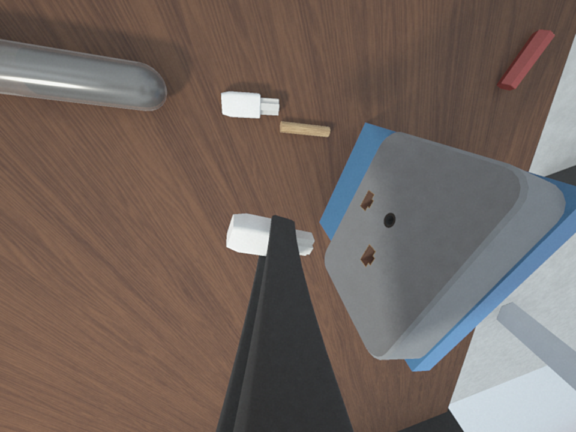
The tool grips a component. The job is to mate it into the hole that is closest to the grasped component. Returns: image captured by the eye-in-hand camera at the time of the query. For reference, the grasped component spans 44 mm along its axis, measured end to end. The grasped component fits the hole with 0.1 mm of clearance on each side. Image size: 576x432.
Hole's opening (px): [367, 255]
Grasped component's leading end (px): [309, 244]
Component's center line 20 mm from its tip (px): [275, 238]
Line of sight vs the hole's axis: 50°
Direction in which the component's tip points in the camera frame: [0.91, 0.20, 0.36]
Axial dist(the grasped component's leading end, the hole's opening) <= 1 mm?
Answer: No
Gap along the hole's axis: 40.1 mm
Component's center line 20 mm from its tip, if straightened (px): [275, 238]
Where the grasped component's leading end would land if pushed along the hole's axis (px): [366, 253]
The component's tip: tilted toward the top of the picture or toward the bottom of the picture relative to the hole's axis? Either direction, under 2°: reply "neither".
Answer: neither
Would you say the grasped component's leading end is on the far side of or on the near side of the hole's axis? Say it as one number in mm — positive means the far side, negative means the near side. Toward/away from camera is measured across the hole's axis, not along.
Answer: 0.9
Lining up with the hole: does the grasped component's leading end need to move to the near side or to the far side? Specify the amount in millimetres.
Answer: 0.9 mm to the near side
